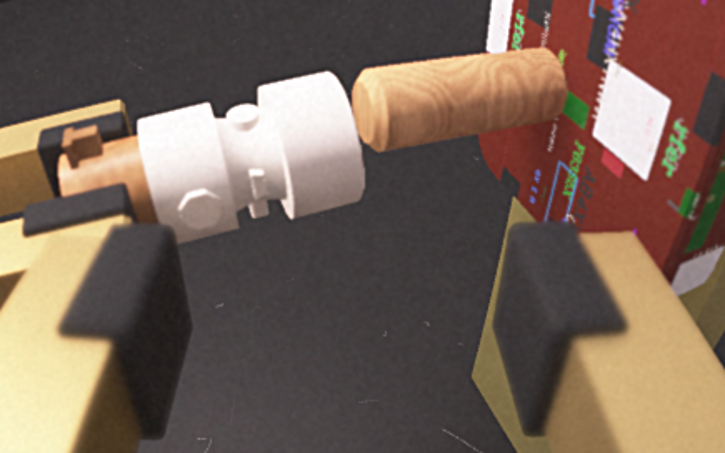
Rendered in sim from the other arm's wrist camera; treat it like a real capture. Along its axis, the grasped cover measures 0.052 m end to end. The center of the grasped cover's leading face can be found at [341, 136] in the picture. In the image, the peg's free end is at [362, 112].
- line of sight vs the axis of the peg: 71.8 degrees

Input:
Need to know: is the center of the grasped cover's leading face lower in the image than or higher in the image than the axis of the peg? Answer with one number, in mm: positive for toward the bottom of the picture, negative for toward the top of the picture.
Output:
4.0

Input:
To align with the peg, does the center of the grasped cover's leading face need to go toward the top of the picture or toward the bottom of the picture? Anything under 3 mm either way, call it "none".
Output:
up
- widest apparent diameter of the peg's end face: 63 px
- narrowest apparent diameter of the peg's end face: 20 px
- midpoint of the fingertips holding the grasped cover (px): [134, 187]

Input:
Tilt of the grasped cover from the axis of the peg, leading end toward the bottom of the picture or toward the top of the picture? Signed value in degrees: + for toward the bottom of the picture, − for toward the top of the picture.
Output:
-3.4

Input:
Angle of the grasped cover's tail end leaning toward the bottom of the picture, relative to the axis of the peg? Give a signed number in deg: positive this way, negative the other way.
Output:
3.4
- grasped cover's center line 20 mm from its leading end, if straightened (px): [239, 155]

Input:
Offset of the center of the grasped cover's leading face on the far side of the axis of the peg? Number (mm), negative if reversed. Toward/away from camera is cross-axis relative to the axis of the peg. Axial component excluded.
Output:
1.9

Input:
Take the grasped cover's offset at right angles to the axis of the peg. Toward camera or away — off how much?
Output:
1.9 mm away from the camera.
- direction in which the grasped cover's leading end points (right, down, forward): [0.94, -0.24, 0.24]
